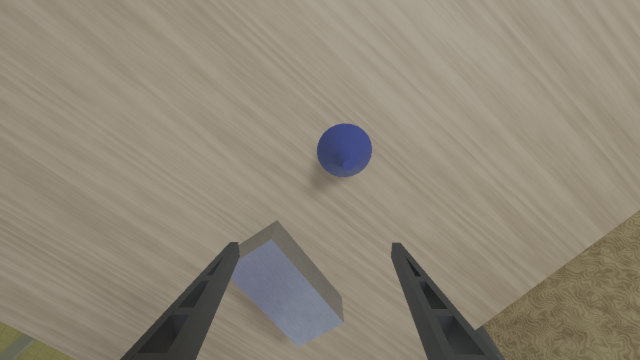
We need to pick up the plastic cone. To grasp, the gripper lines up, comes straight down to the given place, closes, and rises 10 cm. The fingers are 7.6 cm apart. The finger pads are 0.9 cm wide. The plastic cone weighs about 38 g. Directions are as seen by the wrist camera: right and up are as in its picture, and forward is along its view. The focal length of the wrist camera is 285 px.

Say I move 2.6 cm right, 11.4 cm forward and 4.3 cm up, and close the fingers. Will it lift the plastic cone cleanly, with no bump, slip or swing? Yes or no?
No

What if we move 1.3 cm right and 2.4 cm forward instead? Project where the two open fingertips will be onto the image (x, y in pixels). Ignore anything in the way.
(272, 239) and (403, 239)

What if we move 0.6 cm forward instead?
(242, 246) and (388, 246)

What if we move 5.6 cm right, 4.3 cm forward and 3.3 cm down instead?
(343, 283) and (460, 284)

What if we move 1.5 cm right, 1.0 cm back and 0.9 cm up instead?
(266, 234) and (429, 234)

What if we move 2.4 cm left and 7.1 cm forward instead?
(233, 226) and (335, 226)

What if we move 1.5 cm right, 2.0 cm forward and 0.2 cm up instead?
(276, 238) and (409, 238)

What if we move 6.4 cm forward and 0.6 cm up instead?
(263, 219) and (369, 219)

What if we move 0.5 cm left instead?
(229, 249) and (381, 249)
